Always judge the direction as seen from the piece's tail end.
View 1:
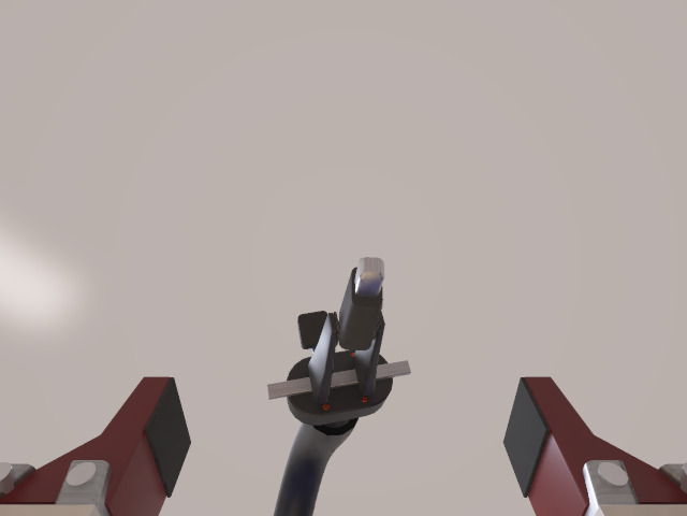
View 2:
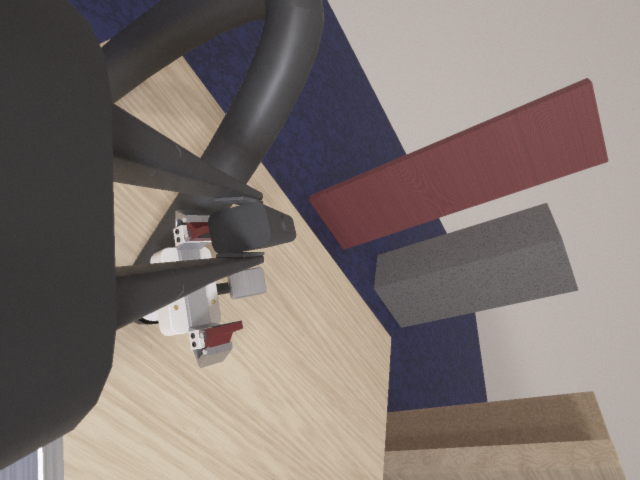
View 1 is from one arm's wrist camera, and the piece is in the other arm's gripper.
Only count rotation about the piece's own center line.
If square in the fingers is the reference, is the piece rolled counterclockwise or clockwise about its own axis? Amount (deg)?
Counterclockwise, 12°

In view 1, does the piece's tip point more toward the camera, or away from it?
Toward

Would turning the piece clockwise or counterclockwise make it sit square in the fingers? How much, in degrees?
Clockwise, 12°
